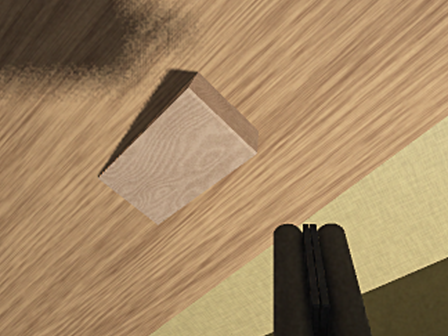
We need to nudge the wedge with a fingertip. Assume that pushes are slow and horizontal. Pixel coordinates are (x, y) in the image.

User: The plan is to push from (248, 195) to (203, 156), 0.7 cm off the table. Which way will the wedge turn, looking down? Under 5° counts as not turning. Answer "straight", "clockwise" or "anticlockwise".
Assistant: straight
